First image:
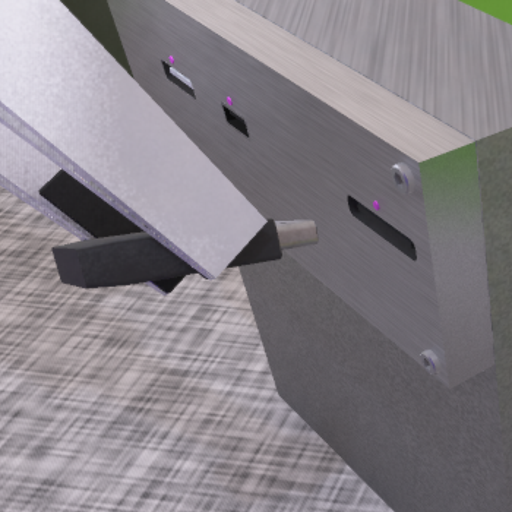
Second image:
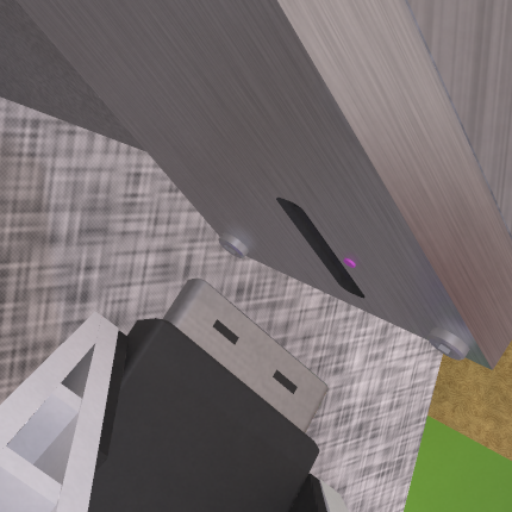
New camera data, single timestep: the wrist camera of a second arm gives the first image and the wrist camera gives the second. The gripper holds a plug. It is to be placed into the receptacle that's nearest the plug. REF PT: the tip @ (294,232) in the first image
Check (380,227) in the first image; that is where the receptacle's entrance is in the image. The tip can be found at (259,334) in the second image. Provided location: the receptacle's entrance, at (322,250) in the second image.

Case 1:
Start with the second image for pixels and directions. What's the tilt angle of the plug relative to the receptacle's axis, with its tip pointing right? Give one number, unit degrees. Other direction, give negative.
-5
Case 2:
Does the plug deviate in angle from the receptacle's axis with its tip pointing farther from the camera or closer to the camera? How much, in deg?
11 degrees farther
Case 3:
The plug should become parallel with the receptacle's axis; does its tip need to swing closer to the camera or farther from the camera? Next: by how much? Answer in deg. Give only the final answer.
11 degrees closer
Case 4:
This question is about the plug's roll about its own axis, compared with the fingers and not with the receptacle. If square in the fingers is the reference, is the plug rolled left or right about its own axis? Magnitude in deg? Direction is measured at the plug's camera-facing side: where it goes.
7 degrees right
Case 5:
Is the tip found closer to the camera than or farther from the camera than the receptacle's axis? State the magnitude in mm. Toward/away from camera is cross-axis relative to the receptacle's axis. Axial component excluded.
6.2 mm closer
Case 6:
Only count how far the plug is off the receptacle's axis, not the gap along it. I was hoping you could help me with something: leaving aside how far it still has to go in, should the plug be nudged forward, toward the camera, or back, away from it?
back
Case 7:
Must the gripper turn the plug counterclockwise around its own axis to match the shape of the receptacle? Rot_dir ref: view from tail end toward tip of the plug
No
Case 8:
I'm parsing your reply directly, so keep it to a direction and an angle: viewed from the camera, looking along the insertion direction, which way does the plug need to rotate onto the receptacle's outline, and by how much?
clockwise 26°
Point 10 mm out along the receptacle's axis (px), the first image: (341,243)
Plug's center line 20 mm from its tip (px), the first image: (196,247)
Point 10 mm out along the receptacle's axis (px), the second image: (286,300)
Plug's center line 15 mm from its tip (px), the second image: (208,423)
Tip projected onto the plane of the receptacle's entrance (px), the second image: (327,239)
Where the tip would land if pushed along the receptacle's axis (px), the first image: (365,204)
